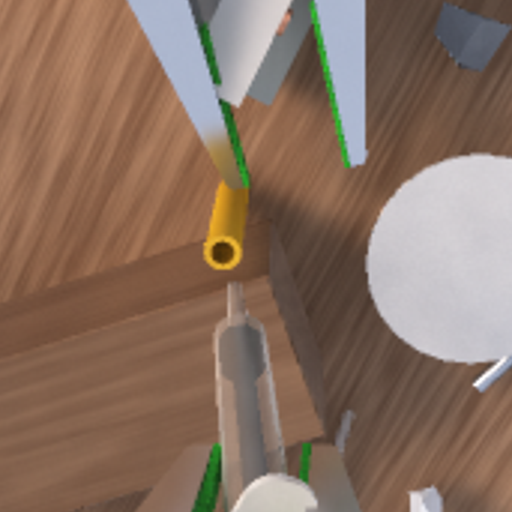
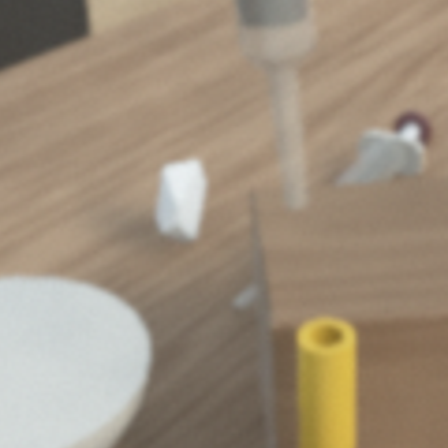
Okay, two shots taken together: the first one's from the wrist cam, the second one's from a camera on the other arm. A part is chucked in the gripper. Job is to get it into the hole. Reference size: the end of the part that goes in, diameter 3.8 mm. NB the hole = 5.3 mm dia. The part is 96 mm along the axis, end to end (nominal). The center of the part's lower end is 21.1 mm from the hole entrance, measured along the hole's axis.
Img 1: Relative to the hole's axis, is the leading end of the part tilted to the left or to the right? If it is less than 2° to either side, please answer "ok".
Left

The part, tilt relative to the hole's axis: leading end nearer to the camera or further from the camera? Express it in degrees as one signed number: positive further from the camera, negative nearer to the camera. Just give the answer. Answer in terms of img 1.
-1
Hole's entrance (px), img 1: (222, 252)
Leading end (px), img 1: (234, 288)
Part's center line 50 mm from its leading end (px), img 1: (248, 416)
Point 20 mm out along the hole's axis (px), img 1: (216, 287)
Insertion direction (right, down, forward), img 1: [-0.06, -0.32, 0.94]
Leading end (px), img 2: (296, 204)
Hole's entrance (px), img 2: (326, 335)
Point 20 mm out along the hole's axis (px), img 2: (324, 213)
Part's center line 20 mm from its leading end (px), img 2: (280, 60)
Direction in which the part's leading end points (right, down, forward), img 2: [0.11, 0.87, 0.47]
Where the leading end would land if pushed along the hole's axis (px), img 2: (300, 333)
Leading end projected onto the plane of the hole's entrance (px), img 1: (239, 252)

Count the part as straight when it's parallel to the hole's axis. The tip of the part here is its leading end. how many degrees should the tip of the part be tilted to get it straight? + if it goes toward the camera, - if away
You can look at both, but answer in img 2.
-3°

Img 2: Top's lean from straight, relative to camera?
3° away from the camera.

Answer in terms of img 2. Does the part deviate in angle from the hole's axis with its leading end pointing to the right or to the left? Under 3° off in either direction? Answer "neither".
Right

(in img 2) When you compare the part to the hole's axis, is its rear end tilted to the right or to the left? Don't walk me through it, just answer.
Left
